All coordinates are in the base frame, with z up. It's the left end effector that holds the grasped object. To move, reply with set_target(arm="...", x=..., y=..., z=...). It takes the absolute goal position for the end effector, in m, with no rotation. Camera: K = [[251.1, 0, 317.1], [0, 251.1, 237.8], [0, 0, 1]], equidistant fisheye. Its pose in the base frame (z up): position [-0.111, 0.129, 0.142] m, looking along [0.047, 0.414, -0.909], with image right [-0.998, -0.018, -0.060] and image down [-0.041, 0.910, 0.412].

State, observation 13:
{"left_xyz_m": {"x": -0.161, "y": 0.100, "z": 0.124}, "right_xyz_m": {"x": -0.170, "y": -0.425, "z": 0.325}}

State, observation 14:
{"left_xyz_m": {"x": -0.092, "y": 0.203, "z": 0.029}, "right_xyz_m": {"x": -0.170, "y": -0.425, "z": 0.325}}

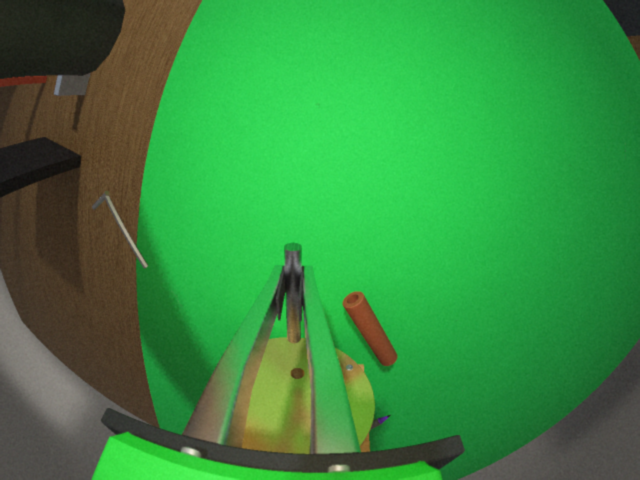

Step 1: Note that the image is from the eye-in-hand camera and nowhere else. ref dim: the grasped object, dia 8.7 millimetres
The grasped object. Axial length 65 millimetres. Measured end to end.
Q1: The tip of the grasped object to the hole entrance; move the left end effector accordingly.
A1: set_target(arm="left", x=-0.093, y=0.236, z=0.033)

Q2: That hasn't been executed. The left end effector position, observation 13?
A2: {"x": -0.161, "y": 0.100, "z": 0.124}
